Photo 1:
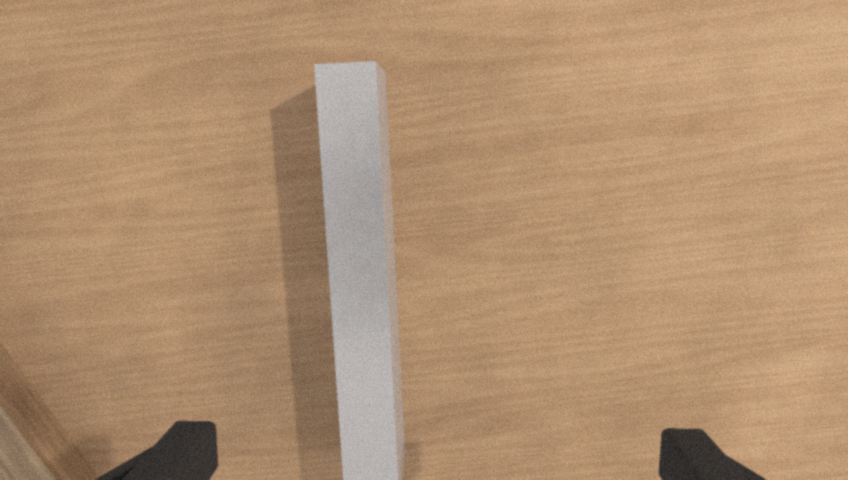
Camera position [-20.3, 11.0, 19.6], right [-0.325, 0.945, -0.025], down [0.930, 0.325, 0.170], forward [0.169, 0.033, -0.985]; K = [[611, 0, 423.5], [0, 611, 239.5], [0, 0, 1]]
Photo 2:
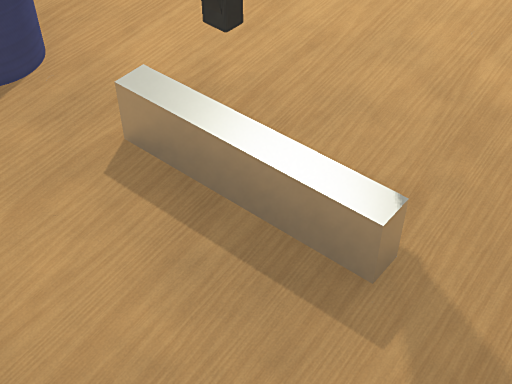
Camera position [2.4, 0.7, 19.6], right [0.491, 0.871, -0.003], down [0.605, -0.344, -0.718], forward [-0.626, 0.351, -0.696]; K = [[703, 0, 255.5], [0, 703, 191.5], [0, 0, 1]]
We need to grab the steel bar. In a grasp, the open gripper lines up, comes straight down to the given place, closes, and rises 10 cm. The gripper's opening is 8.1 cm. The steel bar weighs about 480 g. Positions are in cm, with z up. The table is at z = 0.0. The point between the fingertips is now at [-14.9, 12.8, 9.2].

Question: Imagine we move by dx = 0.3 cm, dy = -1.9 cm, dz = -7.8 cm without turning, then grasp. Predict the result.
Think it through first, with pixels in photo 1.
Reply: Open fingertips: [246, 310] and [508, 313]
Their height above the table: 1.4 cm
Way in: clear.
The fingers overlap it by 1.6 cm from their tips.
Width at the pads: 1.5 cm
Once gripped, the pads press on it head-on.
Weight: about 480 g
Center of mass: [365, 284], 0.9 cm horizontally from the middle of where it's gripped
The pads can hold that.
Answer: It's held firmly, and lifts cleanly.

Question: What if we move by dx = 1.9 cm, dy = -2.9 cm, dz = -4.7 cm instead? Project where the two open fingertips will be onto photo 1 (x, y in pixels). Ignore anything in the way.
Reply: [157, 383] and [463, 387]

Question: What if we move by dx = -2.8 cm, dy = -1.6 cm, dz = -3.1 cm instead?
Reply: [234, 246] and [593, 249]

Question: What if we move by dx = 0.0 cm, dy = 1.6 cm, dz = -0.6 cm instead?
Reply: [306, 454] and [724, 461]

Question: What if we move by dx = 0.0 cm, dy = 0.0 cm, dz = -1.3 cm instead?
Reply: [238, 412] and [634, 418]

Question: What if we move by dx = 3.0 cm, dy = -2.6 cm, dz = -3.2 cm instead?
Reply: [130, 454] and [463, 459]
